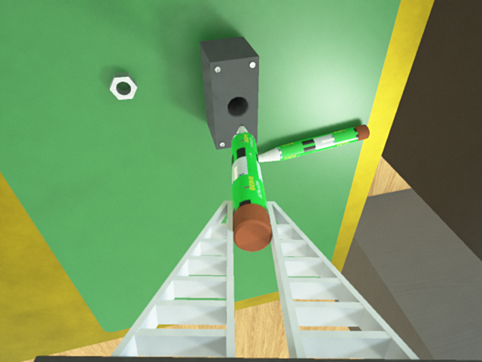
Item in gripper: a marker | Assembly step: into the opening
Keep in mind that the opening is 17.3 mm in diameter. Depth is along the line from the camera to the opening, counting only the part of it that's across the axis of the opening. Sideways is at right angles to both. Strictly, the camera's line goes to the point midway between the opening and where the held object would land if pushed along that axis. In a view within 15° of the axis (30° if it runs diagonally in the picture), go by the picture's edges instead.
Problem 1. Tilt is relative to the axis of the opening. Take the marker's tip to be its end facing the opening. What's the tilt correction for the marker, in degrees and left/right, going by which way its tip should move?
6° left

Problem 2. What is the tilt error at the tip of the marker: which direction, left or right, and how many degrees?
Right, 6°

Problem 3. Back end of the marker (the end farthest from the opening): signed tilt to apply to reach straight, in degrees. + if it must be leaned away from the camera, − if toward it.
17°

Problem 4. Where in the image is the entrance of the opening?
(237, 107)

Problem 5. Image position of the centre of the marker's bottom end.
(241, 124)

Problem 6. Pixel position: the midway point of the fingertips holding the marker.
(249, 205)

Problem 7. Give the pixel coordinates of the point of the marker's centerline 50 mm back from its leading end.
(243, 149)

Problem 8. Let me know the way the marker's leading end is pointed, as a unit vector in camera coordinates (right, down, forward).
[-0.01, -0.48, 0.88]

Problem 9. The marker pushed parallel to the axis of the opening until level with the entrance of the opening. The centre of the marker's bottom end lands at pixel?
(235, 112)

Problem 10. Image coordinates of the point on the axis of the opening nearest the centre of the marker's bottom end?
(244, 119)

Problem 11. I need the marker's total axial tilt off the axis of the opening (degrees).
18°
